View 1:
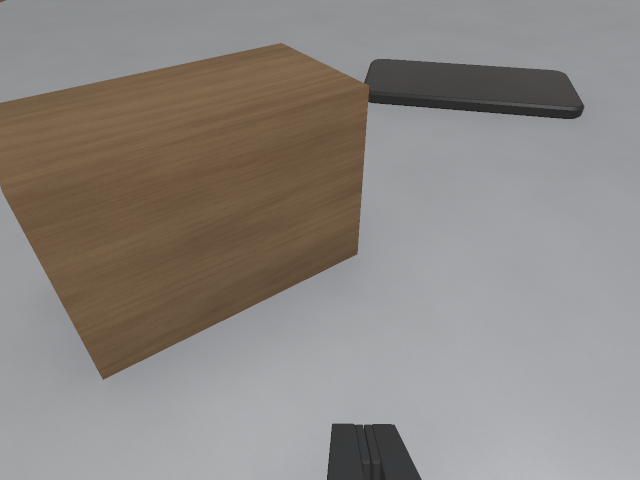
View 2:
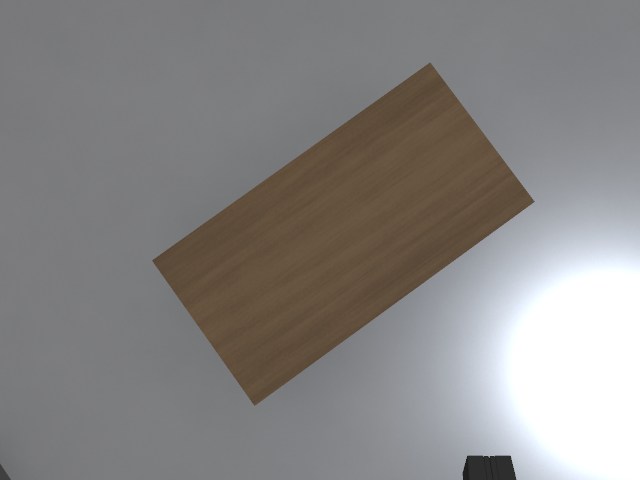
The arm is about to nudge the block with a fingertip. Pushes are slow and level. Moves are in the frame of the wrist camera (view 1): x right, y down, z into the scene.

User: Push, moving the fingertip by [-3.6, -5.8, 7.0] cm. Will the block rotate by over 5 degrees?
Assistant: Yes

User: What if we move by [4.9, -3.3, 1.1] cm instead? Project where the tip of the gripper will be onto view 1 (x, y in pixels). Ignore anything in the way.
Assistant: [536, 310]

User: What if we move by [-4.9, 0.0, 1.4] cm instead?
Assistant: [185, 427]
